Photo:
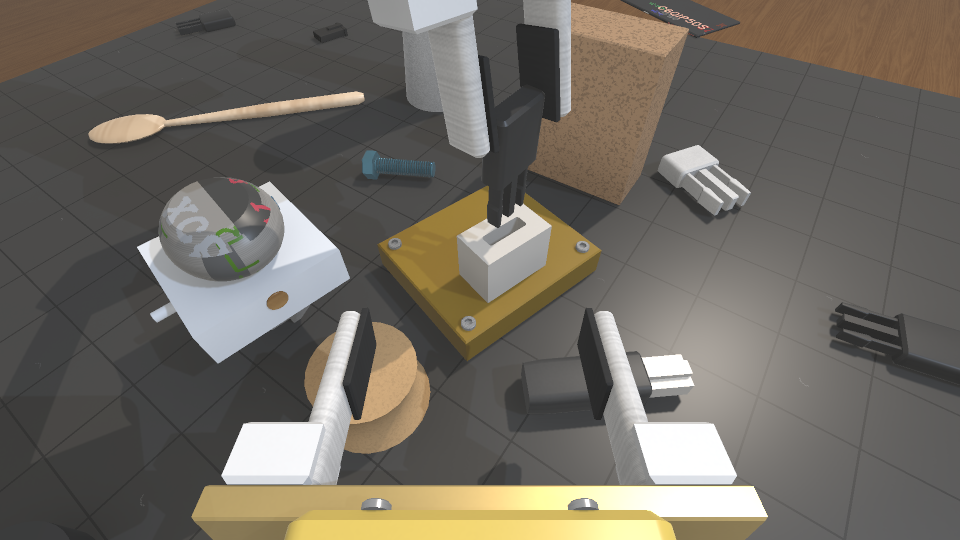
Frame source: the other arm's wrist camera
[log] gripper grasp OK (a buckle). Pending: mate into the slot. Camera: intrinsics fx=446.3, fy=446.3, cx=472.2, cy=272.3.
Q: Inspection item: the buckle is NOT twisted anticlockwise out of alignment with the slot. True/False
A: False

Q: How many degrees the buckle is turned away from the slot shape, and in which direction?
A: 13° counterclockwise

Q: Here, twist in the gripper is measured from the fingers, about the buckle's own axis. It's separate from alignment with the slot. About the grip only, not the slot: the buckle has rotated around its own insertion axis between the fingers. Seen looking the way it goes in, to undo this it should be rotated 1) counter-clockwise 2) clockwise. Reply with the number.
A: 2

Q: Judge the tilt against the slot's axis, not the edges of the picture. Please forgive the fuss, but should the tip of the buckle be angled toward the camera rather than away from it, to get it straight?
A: Yes

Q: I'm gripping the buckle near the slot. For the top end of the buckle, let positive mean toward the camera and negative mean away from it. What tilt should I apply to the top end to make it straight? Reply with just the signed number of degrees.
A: -2

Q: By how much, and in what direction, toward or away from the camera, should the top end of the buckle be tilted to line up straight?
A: 2° away from the camera

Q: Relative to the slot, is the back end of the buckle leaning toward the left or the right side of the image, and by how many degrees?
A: Toward the right side, 2 degrees
